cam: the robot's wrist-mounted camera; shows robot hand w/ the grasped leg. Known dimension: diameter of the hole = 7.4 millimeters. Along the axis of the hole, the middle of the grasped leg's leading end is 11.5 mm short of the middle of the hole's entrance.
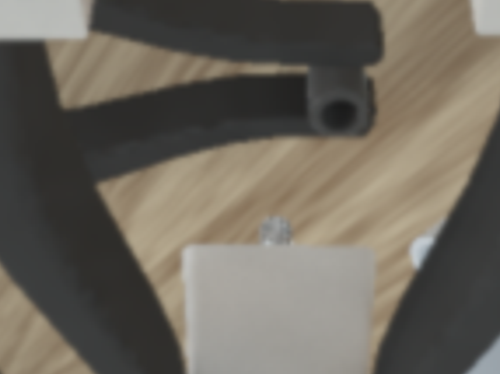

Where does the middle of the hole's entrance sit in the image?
x=339, y=115
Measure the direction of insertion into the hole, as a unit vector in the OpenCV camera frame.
[0.01, -0.79, 0.62]
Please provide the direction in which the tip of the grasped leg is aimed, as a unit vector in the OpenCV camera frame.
[0.01, -0.79, 0.62]
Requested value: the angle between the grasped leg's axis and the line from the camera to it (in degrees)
43.5
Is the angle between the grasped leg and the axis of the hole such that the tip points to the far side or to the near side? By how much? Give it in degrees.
0.1° to the near side
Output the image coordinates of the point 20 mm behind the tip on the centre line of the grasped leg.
x=277, y=302
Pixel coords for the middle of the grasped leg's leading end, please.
x=276, y=226
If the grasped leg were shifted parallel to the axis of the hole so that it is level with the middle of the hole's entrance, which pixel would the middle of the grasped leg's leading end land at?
x=275, y=186
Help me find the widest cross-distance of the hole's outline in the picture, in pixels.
40
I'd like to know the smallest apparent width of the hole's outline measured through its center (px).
32
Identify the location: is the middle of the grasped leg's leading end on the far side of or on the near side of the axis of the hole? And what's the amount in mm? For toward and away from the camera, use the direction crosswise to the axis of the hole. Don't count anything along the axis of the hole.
16.4 mm to the far side
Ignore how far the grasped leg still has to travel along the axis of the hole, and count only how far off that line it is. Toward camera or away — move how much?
16.4 mm toward the camera.
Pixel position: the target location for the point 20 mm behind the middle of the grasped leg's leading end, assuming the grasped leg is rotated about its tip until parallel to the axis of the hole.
x=277, y=302
